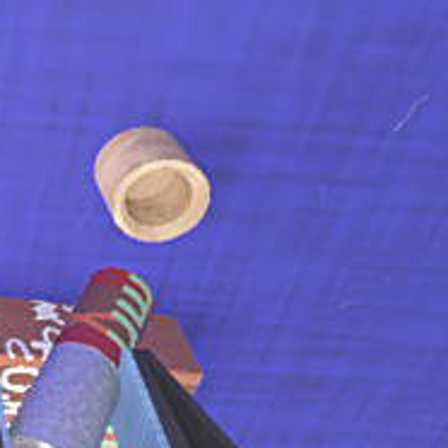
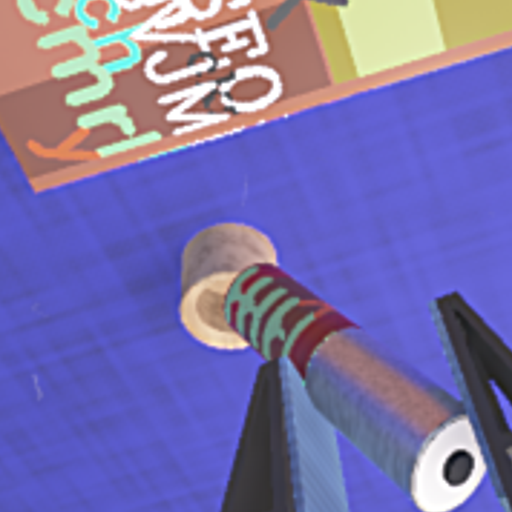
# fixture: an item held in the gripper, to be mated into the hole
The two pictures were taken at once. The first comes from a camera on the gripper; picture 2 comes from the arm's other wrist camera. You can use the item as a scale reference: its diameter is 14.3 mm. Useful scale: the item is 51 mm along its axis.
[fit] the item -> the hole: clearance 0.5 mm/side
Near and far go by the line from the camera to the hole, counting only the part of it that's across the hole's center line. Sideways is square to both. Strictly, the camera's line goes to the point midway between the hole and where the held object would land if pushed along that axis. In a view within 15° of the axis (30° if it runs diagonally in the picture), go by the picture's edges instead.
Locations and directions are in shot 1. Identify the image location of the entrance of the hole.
(161, 202)

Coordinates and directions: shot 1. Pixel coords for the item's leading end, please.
(119, 294)

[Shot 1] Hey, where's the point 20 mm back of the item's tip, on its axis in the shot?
(92, 353)

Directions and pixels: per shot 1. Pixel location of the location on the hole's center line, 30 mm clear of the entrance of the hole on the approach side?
(217, 292)

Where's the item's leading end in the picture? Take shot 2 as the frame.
(255, 297)

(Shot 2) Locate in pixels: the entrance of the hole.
(231, 312)

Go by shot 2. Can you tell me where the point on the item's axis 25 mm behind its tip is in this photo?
(337, 366)

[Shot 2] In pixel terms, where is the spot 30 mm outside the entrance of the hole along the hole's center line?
(235, 433)

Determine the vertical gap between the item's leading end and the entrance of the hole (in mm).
14.7

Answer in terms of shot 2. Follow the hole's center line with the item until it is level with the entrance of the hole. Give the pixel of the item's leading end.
(251, 246)

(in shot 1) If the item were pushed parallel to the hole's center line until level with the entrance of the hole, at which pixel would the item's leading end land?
(101, 252)

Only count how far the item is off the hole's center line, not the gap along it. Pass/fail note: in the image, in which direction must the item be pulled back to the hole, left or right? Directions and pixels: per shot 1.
Right

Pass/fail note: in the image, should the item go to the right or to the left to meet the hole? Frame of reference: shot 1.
To the right

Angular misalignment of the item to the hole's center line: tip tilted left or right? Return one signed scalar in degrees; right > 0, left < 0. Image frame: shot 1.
25.8

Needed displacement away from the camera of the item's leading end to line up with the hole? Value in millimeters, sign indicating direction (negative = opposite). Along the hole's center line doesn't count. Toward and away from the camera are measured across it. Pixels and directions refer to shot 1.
-6.0

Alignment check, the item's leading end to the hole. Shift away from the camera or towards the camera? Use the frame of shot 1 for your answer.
towards

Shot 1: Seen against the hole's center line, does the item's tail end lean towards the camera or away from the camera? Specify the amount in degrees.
17.7° towards

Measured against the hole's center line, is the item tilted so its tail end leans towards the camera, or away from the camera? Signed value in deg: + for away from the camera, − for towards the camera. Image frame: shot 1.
-17.7
